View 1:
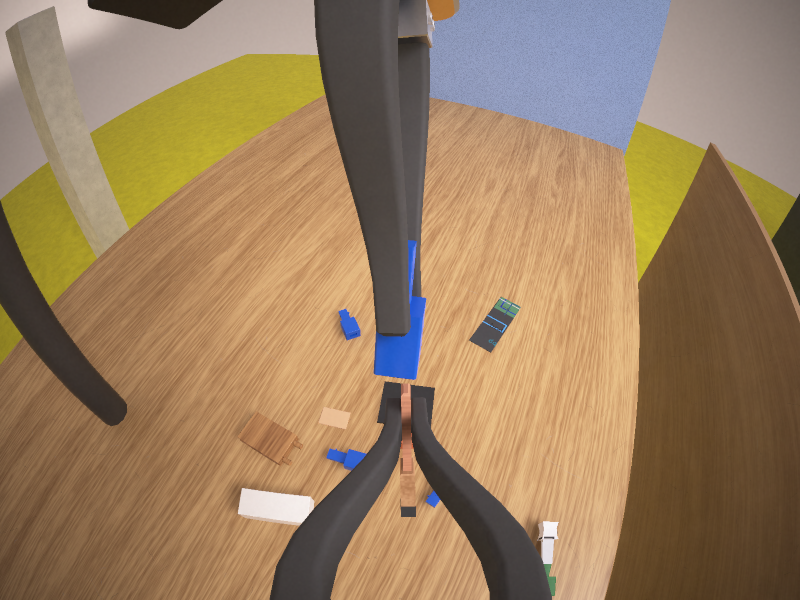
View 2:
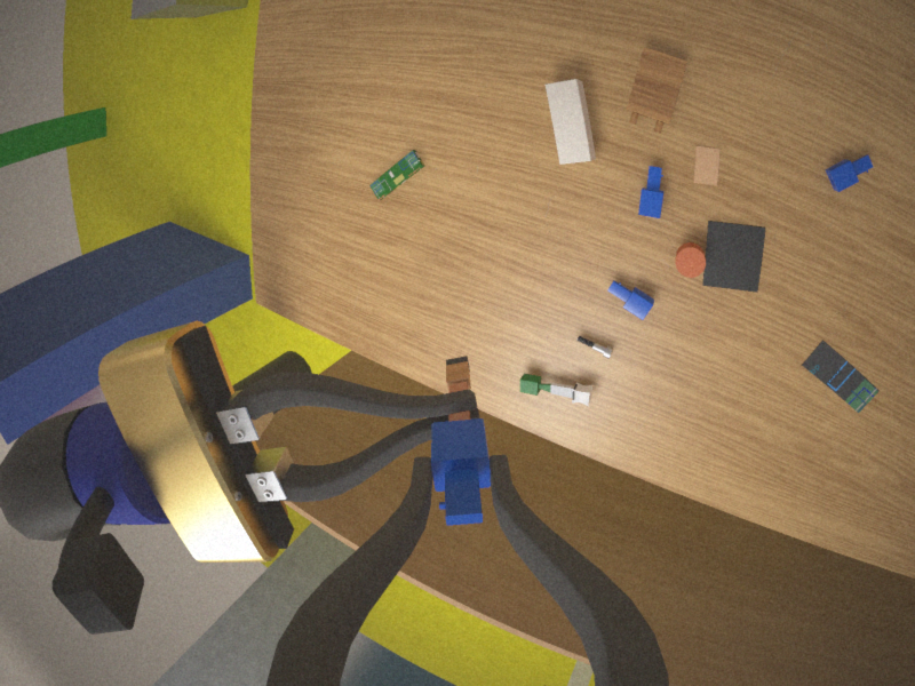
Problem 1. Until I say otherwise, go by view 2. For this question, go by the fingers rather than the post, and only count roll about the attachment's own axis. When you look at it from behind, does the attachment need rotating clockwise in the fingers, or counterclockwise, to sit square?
clockwise
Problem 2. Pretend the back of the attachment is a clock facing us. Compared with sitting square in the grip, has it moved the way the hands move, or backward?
It has moved backward, 3°.
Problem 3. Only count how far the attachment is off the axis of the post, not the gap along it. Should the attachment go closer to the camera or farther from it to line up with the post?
Farther
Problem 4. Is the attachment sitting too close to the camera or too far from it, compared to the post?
Too close
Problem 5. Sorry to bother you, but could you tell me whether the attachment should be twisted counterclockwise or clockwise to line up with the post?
Counterclockwise
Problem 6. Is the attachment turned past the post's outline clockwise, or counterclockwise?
clockwise
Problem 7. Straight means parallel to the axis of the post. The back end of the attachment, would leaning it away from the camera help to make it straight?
No
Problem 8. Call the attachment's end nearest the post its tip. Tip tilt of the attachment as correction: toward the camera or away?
As correction, the tip should be tilted 6° away from the camera.
